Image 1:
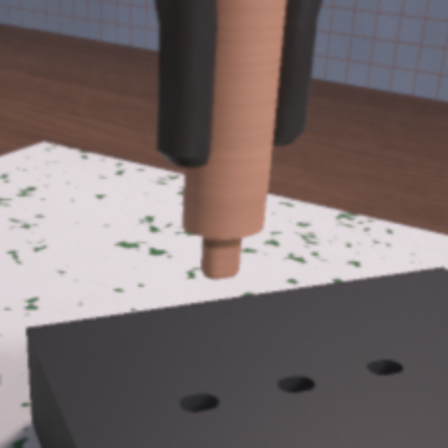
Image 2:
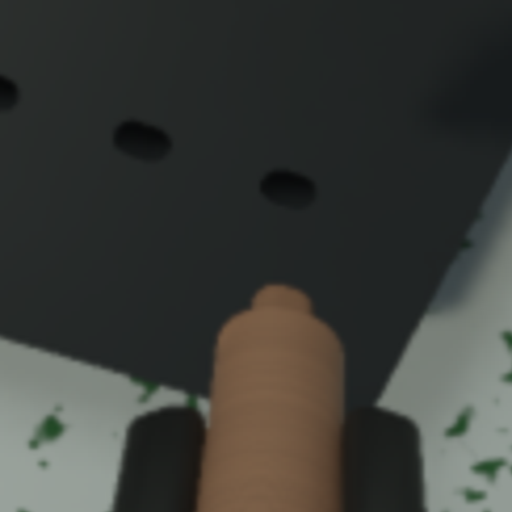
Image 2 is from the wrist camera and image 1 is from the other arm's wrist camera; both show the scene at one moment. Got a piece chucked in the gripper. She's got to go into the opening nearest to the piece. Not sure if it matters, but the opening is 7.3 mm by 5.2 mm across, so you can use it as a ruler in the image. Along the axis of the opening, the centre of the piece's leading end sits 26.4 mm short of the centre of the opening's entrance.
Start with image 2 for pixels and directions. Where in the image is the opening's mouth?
(288, 189)
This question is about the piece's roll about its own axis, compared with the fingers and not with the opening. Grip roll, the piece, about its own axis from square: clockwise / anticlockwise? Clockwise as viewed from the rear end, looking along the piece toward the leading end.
clockwise
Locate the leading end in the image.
(283, 300)
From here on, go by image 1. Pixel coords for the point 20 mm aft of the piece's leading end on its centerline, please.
(228, 150)
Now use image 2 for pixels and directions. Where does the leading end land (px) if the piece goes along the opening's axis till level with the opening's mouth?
(291, 168)
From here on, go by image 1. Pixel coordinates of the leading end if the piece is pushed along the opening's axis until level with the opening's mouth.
(210, 411)
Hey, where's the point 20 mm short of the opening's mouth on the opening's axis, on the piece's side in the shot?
(205, 302)
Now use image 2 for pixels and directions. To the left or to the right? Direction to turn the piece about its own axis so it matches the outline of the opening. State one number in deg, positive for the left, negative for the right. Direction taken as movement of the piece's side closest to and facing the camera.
0
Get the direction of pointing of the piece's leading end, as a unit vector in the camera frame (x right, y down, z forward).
[-0.01, -0.44, 0.90]
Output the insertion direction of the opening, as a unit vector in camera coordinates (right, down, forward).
[-0.01, -0.45, 0.89]
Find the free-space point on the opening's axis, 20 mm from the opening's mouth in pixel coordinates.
(283, 287)
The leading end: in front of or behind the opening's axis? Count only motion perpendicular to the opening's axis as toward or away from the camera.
in front
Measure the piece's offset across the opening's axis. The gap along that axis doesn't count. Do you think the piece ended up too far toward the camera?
Yes
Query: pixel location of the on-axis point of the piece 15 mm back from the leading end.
(277, 397)
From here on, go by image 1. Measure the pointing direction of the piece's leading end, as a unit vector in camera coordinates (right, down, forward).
[-0.04, 0.89, 0.46]
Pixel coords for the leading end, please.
(219, 274)
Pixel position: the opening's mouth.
(199, 402)
